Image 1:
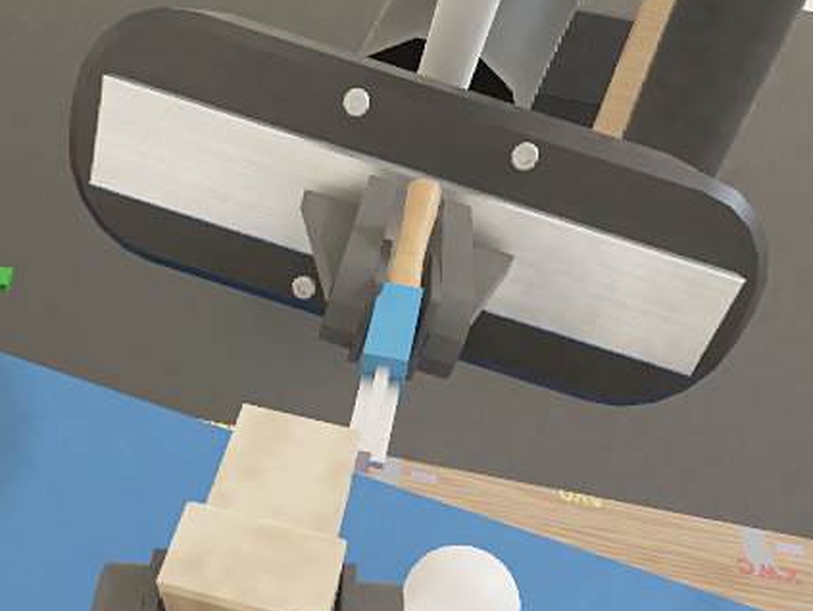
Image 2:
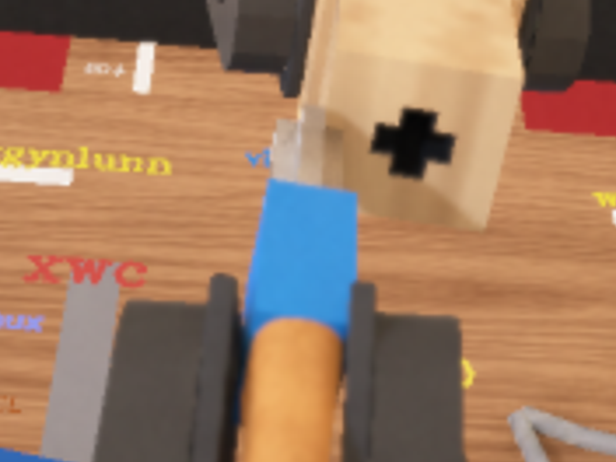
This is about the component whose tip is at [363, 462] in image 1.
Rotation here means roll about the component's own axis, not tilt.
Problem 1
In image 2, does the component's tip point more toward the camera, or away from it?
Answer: away
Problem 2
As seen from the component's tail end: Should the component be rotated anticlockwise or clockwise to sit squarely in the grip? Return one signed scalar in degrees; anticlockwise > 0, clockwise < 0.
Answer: 9
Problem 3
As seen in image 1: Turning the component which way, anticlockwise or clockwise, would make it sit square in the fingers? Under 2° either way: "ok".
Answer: clockwise
